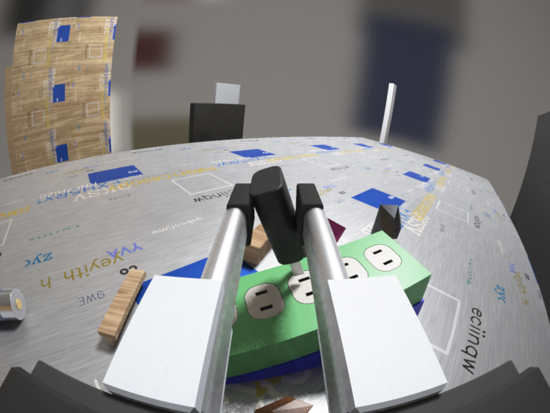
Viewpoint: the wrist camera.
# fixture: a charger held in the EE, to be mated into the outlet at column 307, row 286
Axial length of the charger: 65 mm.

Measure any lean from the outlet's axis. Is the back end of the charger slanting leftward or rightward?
It slants leftward.
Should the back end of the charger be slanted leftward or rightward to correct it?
It should be slanted rightward.
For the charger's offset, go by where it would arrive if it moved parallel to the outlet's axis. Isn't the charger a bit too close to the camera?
No
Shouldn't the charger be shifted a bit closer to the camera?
Yes
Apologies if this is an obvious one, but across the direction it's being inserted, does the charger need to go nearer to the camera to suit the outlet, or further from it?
nearer
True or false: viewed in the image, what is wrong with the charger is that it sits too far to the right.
False
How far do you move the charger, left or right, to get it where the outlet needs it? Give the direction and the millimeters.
5 mm right
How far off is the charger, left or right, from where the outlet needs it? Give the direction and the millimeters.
5 mm left
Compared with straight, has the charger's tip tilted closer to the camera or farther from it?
Farther from the camera.
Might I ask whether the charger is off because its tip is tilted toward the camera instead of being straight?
No
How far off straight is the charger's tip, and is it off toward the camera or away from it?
3°, away from the camera
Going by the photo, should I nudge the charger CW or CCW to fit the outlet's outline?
Nudge it 16° CCW.
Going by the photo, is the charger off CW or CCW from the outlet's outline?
It's off 16° CW.
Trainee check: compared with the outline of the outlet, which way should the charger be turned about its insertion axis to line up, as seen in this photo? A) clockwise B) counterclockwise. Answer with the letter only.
B
